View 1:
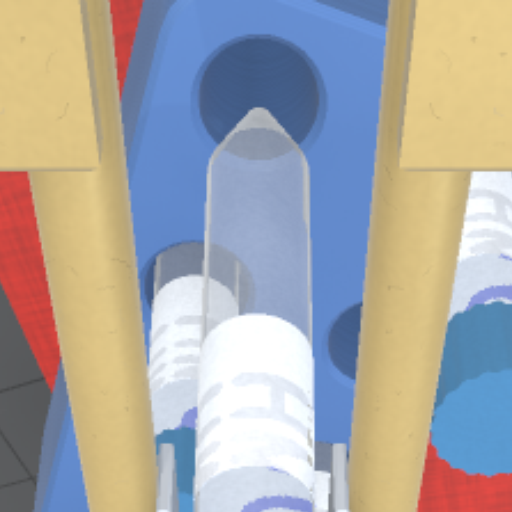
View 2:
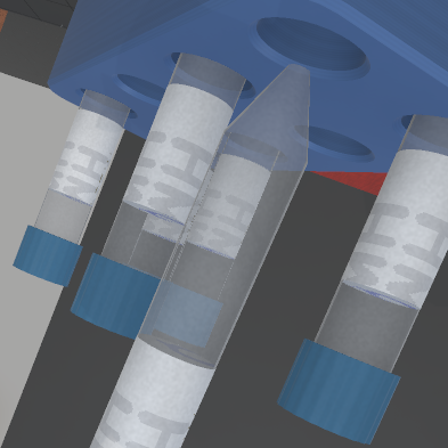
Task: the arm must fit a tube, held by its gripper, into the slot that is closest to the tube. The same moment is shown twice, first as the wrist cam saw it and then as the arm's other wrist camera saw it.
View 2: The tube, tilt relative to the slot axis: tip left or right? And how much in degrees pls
right, 1°
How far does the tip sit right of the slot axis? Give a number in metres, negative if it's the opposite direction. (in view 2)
0.000
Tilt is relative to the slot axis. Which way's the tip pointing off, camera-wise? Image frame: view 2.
Toward the camera.
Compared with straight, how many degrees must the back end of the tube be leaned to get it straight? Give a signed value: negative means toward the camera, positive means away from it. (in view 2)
-3°
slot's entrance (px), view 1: (258, 106)
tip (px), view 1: (258, 119)
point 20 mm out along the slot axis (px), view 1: (258, 185)
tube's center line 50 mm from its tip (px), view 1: (256, 356)
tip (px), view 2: (299, 69)
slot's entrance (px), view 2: (306, 51)
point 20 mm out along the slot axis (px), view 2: (258, 167)
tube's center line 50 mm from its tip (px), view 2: (178, 346)
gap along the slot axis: 0.003 m
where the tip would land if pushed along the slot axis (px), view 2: (306, 51)
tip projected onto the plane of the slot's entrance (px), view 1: (258, 108)
